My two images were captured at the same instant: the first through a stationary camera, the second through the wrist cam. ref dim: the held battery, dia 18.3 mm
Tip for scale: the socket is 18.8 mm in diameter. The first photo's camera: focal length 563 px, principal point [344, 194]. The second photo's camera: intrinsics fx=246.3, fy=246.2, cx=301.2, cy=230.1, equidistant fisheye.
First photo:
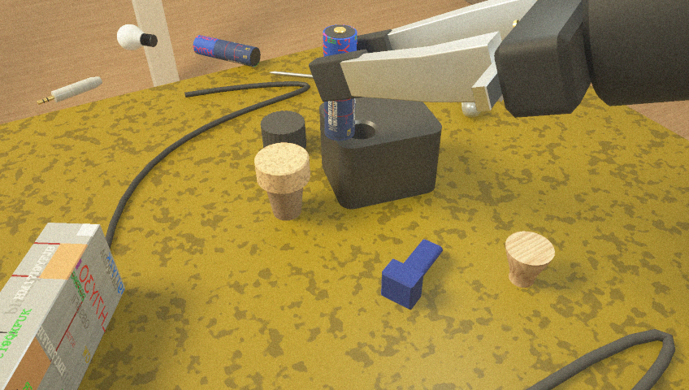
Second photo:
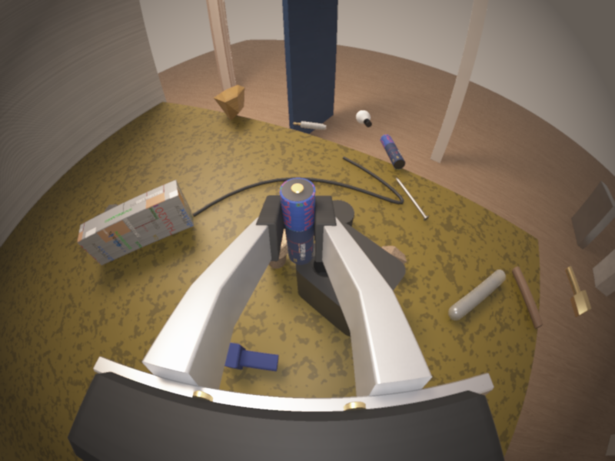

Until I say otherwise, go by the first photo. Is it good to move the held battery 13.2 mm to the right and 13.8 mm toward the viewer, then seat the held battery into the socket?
Not yet. That move goes the wrong way. Move the held battery 13.2 mm to the right and 13.8 mm away from the viewer. Then guide it straight in.
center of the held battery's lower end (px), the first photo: [339, 132]
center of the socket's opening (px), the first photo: [360, 129]
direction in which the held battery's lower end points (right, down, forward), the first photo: [-0.01, 0.76, 0.65]
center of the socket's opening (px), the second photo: [326, 263]
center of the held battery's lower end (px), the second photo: [300, 253]
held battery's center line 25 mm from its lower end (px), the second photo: [299, 234]
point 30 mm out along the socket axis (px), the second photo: [329, 240]
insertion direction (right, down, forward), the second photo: [0.02, 0.60, 0.80]
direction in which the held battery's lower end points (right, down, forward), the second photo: [0.03, 0.58, 0.82]
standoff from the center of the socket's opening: 6.6 mm
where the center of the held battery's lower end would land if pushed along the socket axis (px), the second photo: [301, 258]
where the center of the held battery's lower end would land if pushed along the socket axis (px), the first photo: [339, 141]
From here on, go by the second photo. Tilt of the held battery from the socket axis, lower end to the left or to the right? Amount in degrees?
0°
